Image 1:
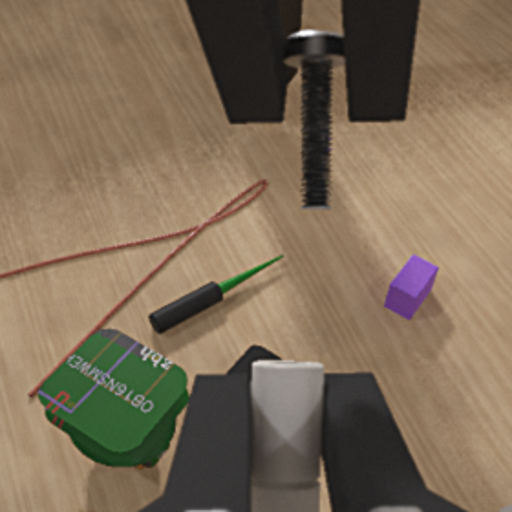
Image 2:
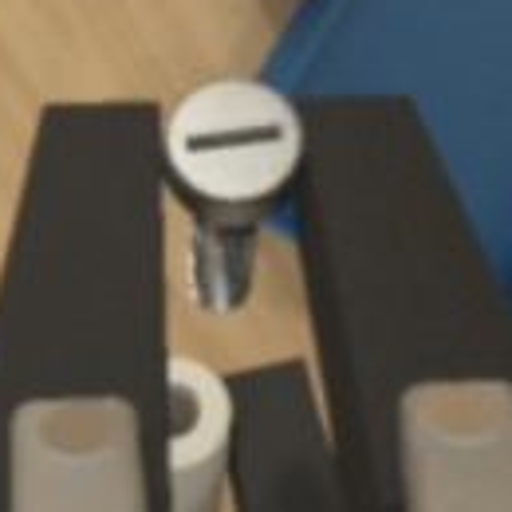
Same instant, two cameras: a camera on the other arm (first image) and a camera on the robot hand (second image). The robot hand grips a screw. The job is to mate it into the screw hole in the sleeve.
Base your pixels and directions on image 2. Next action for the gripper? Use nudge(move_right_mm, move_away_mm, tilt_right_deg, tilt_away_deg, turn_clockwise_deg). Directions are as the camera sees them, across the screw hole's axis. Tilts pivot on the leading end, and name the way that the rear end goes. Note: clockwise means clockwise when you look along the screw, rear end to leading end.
nudge(-4.3, 0.7, 0, 8, 0)
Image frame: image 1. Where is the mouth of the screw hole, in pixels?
x=288, y=363
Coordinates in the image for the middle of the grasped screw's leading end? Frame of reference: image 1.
x=315, y=209
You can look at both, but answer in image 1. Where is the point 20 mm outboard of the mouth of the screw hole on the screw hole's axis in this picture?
x=291, y=250
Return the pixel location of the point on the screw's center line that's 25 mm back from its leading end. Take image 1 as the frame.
x=316, y=67
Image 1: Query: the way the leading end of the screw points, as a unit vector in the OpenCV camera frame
[0.00, 1.00, 0.05]
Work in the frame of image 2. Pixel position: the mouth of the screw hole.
x=171, y=410
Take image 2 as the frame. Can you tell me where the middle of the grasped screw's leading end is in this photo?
x=221, y=284
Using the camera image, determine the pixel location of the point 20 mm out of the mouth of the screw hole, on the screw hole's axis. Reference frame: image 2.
x=174, y=315
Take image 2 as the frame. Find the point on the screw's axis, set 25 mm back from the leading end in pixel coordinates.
x=231, y=166
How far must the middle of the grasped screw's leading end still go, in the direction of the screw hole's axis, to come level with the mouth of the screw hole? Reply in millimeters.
27.2 mm
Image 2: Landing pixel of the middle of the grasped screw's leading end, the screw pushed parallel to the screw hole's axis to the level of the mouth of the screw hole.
x=212, y=417
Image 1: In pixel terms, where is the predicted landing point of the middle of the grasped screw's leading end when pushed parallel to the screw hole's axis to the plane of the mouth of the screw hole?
x=311, y=364
